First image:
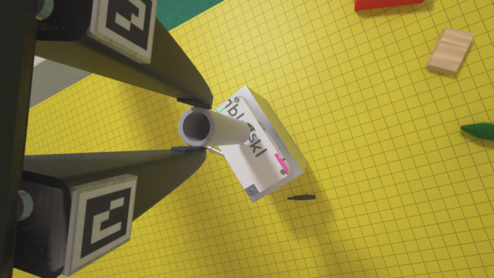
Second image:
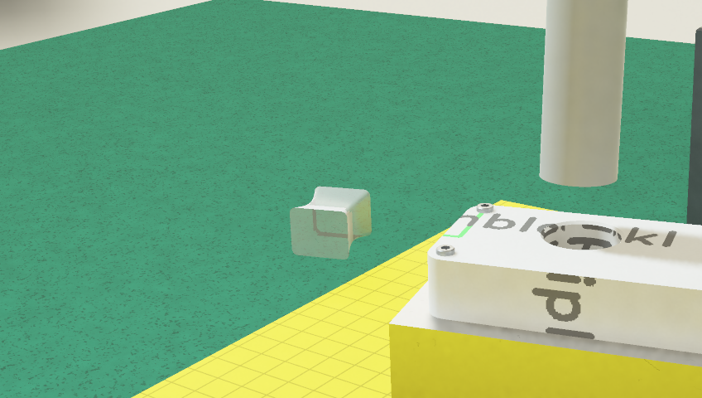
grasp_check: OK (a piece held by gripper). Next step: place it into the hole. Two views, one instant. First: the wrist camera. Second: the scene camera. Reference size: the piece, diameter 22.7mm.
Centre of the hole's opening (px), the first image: (244, 134)
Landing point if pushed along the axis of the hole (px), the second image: (577, 233)
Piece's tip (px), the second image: (578, 176)
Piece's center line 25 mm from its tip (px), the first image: (230, 131)
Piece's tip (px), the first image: (238, 132)
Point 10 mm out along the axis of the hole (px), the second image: (582, 203)
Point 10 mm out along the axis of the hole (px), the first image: (241, 134)
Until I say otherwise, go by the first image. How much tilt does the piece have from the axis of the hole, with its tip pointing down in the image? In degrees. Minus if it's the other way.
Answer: +1
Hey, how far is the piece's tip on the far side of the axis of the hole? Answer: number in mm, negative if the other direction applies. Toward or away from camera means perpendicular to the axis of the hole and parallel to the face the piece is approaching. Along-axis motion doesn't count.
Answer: +0.4
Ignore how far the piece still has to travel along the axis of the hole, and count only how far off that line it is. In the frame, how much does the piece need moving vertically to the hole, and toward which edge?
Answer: 1.8 mm, toward the bottom edge
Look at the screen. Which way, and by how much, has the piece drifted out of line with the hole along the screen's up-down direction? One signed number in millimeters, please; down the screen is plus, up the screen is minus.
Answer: -1.8 mm
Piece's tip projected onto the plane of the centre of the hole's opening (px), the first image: (244, 132)
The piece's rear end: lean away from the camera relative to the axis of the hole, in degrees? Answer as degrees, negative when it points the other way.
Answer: -4
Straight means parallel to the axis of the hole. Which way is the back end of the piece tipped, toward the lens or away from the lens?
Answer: Toward the lens
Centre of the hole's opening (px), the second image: (582, 234)
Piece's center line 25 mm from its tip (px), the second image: (582, 92)
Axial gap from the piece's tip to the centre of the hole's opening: 17.8 mm
